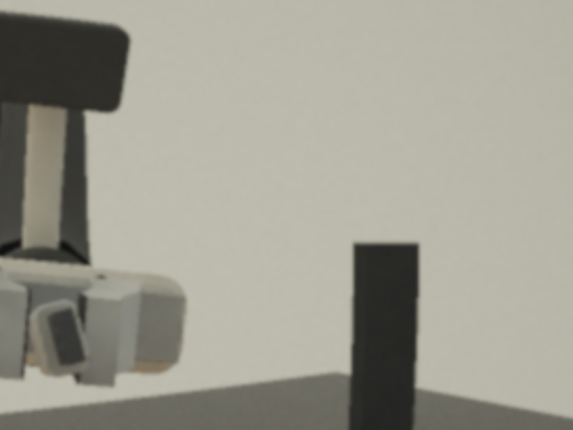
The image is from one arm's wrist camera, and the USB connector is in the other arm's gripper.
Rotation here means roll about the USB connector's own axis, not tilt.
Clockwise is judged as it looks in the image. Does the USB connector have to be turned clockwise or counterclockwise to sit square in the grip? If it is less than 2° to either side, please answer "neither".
clockwise

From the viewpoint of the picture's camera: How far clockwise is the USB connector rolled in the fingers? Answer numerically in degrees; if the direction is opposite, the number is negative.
-19

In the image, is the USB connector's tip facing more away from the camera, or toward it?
toward
